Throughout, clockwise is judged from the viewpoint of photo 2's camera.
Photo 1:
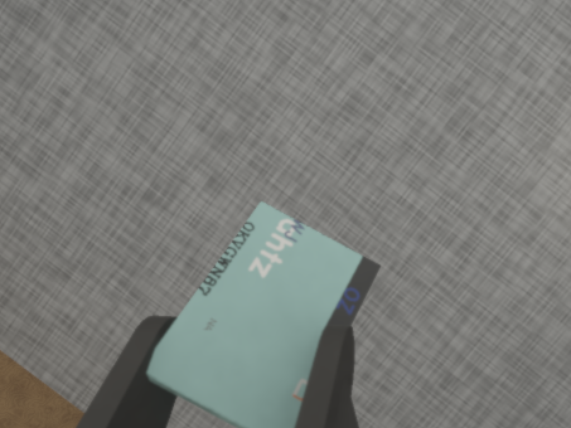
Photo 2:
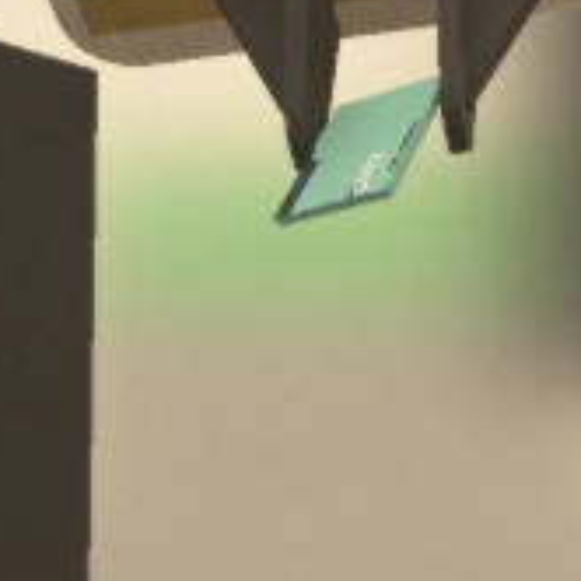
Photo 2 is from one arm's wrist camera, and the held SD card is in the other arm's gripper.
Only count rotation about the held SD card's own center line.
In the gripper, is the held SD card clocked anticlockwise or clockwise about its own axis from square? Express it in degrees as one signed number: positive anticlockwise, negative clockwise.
20.4
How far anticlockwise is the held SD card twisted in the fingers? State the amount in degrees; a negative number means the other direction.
20.4
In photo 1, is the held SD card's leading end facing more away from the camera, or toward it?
away
